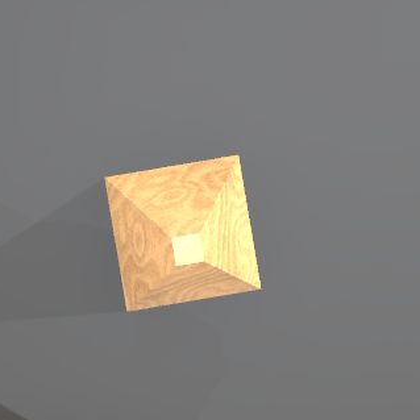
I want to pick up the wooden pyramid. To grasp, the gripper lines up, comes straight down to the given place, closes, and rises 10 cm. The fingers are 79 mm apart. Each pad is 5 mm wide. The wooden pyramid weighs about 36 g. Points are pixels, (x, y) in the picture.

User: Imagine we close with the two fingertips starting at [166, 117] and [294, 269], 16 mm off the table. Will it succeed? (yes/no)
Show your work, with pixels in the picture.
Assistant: Way in: clear.
The fingers overlap it by 6 mm from their tips.
They meet a corner or a slope.
That's too steep for friction to hold.
Answer: no
